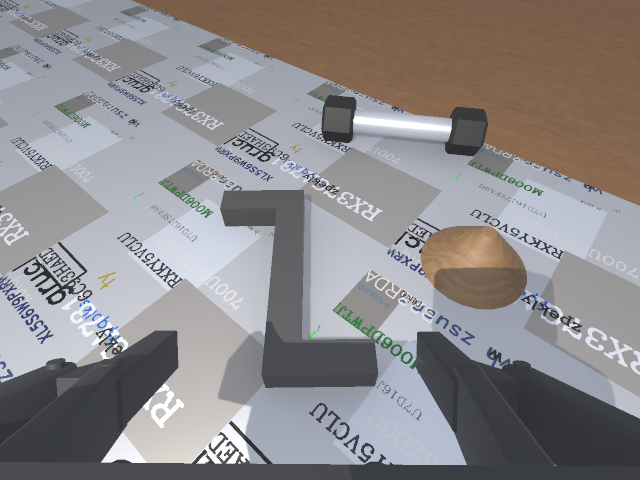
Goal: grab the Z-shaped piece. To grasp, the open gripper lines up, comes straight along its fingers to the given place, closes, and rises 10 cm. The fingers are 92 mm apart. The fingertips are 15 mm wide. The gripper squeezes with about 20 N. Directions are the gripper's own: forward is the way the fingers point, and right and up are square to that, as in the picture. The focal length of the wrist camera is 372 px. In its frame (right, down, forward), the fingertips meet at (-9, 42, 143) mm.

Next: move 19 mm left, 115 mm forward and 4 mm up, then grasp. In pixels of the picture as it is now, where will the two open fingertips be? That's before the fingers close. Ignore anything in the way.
(215, 280) and (348, 281)

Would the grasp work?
No.
